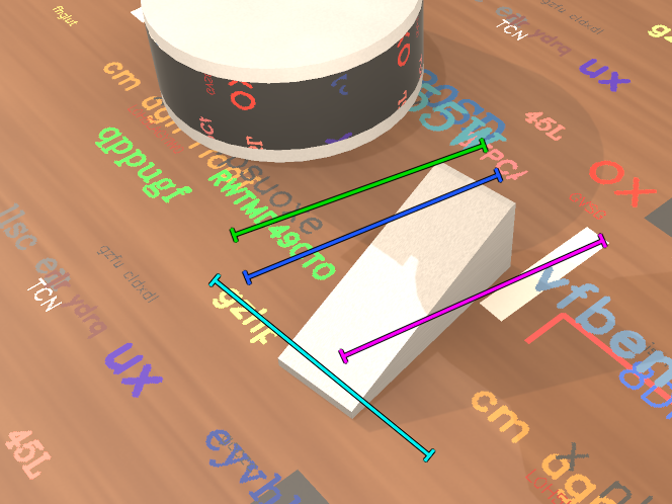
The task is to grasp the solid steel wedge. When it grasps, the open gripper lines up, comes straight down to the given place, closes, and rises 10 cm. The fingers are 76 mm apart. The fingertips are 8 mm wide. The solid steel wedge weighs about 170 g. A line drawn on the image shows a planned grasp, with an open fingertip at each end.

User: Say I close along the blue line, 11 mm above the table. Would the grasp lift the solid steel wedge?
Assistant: No.
